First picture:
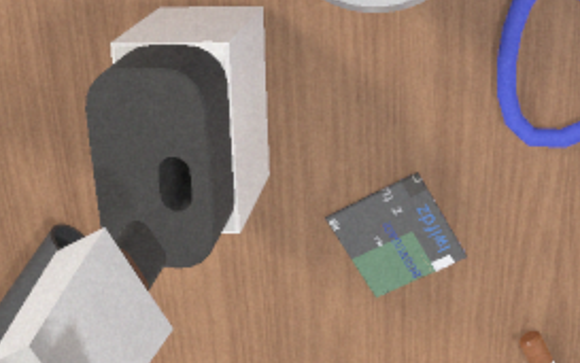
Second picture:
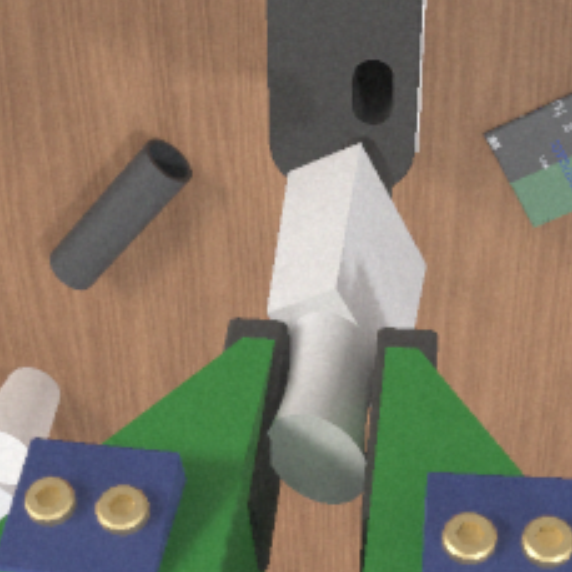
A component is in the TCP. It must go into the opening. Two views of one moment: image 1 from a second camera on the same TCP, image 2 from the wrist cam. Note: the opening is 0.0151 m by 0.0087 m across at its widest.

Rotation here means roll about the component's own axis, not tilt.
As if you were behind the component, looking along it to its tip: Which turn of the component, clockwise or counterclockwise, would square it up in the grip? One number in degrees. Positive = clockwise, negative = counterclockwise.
28

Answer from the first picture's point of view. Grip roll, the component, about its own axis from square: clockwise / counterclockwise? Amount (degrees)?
counterclockwise, 28 degrees

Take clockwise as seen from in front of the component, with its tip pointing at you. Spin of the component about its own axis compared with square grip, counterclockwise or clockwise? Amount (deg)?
clockwise, 28 degrees

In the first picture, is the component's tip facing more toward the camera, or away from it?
away
